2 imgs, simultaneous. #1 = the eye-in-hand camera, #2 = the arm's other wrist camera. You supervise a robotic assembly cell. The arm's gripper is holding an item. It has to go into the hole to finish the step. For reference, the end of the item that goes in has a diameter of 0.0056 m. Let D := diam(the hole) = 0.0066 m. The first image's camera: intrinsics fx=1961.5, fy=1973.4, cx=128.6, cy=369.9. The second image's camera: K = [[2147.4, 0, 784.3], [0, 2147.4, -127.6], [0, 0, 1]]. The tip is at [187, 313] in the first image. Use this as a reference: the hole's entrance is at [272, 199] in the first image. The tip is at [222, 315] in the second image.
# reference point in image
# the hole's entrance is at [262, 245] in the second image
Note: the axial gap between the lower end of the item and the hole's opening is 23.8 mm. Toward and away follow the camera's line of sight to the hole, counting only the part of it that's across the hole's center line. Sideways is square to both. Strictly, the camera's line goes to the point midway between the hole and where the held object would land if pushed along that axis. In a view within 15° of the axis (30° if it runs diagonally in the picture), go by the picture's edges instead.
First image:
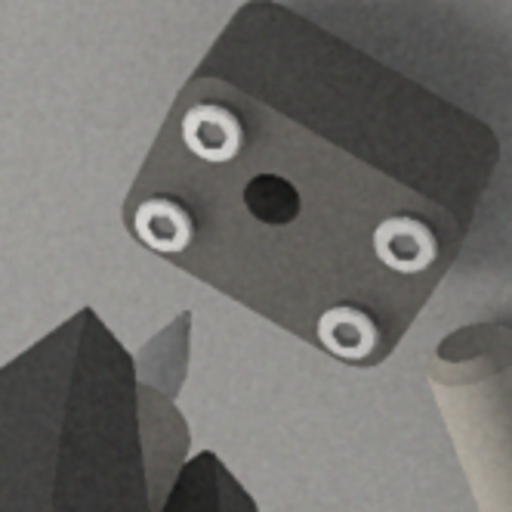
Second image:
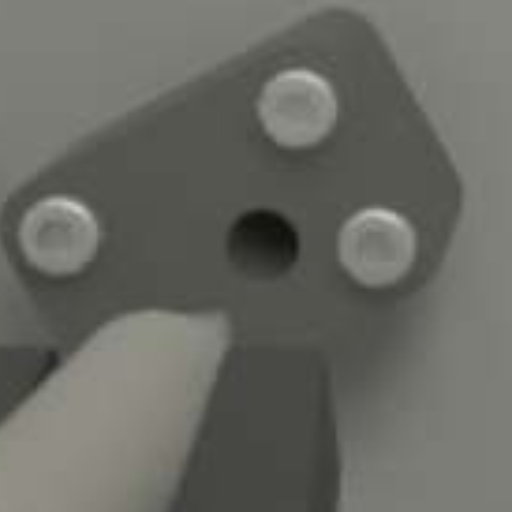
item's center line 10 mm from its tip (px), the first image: [156, 374]
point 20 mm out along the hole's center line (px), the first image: [213, 300]
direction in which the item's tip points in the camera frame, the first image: [0.32, -0.61, 0.72]
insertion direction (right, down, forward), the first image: [0.36, -0.58, 0.74]
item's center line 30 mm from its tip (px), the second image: [102, 457]
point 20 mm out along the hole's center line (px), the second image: [215, 312]
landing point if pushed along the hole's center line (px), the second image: [277, 235]
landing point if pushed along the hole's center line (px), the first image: [259, 193]

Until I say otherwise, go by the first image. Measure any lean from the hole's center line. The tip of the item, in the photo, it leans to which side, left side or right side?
left

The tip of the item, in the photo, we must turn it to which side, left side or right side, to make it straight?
right

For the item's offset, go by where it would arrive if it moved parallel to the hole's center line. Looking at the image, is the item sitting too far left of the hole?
Yes

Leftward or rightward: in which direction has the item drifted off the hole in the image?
Leftward

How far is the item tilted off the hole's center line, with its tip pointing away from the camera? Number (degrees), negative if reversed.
-1

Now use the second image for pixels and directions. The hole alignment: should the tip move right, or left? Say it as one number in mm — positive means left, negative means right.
1.4

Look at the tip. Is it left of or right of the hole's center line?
right

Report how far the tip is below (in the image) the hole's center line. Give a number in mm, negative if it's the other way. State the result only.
-0.9

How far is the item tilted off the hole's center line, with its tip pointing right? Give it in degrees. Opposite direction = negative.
3

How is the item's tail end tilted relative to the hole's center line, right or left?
left
